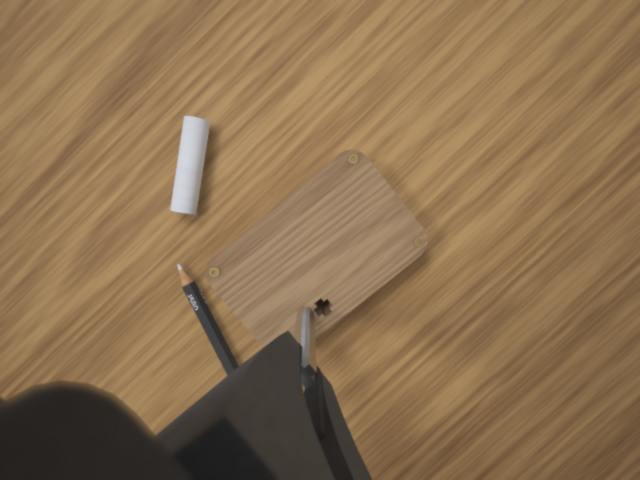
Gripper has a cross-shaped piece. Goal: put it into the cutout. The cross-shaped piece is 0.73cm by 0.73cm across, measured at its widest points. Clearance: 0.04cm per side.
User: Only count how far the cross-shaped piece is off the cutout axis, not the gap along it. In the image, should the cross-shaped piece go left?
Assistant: No
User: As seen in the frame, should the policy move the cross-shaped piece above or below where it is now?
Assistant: Above
